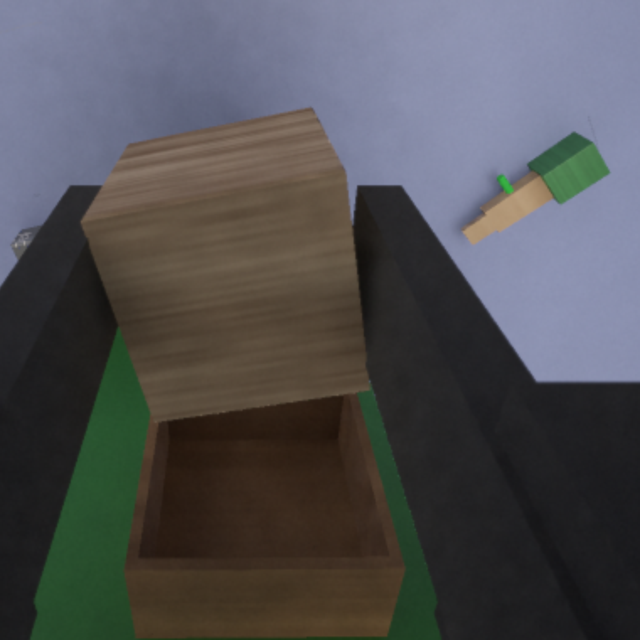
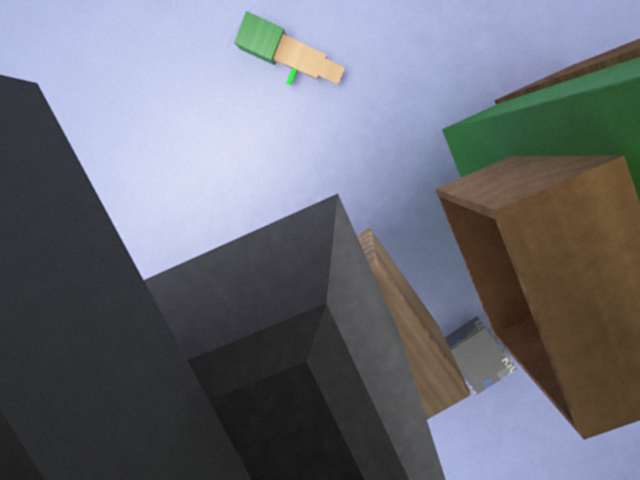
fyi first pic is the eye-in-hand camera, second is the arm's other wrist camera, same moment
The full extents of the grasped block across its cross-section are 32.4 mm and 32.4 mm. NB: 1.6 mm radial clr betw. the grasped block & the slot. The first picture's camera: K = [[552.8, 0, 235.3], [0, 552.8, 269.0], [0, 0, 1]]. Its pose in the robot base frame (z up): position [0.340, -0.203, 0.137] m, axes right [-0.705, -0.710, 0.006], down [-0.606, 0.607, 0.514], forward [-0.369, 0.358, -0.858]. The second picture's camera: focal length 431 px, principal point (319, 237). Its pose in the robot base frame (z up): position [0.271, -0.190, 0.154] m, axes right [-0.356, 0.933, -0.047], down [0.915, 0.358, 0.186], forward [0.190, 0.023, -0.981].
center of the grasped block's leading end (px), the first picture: (257, 343)
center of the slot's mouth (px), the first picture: (258, 456)
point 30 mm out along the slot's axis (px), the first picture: (263, 310)
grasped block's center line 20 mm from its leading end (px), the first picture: (234, 241)
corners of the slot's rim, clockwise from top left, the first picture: (164, 383), (345, 383), (390, 556), (138, 558)
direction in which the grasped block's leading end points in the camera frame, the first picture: [0.20, 0.86, 0.47]
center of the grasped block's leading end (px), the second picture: (413, 298)
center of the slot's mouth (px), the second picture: (494, 290)
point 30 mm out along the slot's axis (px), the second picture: (350, 347)
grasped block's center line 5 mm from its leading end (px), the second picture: (394, 310)
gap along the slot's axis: 15 mm
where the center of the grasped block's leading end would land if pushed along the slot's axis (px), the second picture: (475, 273)
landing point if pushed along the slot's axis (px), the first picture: (255, 404)

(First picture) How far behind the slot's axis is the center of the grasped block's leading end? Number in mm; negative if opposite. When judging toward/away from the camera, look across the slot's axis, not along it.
+12

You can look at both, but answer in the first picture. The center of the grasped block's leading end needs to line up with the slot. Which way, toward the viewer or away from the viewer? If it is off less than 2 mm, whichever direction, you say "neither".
toward

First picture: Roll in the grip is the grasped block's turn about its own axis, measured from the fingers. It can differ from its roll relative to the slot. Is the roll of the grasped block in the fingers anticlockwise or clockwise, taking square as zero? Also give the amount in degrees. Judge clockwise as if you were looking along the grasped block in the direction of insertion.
0.2° clockwise

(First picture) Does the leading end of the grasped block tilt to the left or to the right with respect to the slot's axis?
right

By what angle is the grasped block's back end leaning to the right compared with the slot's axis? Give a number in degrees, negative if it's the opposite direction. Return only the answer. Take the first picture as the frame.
-11.5

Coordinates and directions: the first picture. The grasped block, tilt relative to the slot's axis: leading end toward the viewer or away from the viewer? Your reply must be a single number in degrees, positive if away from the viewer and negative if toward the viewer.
-1.4

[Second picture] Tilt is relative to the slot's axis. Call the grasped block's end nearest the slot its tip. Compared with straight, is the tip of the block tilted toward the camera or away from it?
The tip is tilted 6.3° toward the camera.

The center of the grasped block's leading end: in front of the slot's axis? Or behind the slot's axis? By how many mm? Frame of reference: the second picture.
11 mm behind

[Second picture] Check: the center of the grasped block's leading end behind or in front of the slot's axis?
behind
